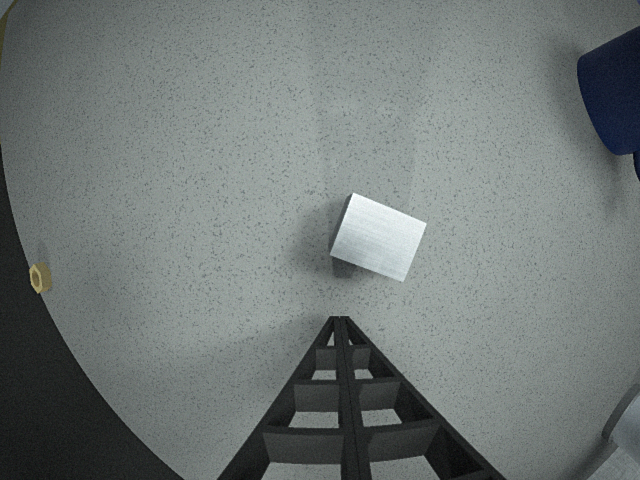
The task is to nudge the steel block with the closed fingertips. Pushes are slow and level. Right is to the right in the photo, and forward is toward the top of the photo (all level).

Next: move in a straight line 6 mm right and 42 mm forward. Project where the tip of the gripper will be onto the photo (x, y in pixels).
(353, 225)

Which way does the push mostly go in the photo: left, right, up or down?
up

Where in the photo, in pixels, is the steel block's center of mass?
(373, 235)

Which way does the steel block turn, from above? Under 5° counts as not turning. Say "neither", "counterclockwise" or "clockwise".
clockwise

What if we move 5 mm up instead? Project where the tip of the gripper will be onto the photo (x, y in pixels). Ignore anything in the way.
(339, 326)

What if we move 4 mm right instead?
(347, 322)

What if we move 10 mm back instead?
(338, 342)

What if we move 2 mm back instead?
(338, 326)
